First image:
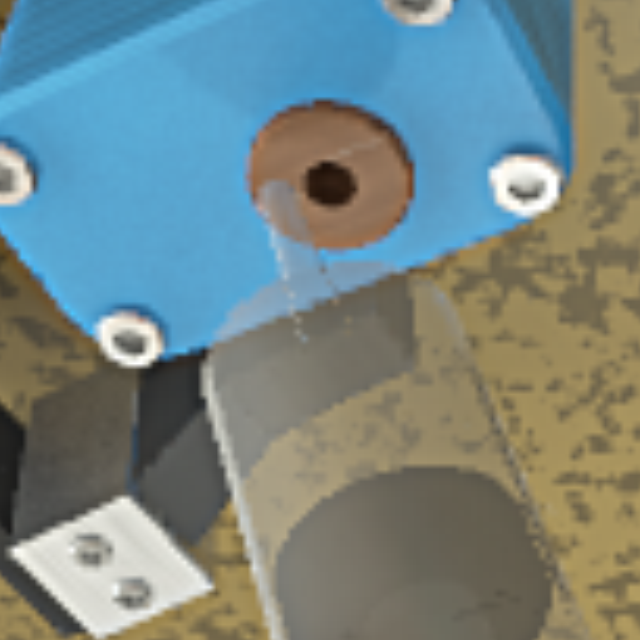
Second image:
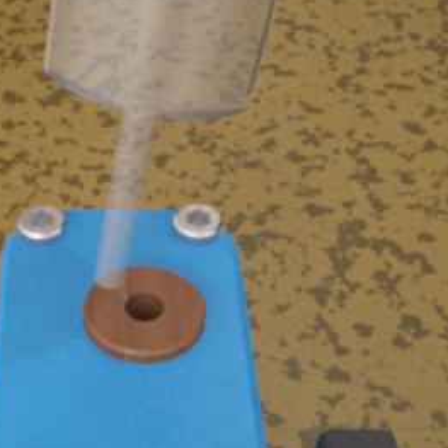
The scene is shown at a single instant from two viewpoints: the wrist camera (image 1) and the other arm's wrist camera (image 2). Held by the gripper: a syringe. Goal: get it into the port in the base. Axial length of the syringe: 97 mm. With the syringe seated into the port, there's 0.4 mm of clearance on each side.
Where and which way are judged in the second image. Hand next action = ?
Tilt the syringe's back end 8.8° left and 15.2° closer to the camera, pivoting on its tip. Shift the syringe 4.4 mm right and 2.1 mm farther from the camera. Then push it straight in.
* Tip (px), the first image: (277, 195)
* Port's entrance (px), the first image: (329, 185)
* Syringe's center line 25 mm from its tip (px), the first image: (341, 380)
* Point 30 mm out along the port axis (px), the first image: (295, 400)
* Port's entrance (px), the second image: (144, 306)
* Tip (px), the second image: (108, 281)
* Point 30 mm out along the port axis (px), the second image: (156, 89)
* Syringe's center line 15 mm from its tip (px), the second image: (132, 158)
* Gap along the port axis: 6.3 mm
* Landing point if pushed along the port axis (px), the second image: (107, 318)
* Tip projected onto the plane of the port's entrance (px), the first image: (285, 154)

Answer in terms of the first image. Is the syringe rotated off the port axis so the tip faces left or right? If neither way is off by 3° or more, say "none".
Left

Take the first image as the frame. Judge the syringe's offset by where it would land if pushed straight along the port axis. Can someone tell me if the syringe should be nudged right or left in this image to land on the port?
It should be nudged right.

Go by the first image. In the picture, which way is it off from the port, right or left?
left
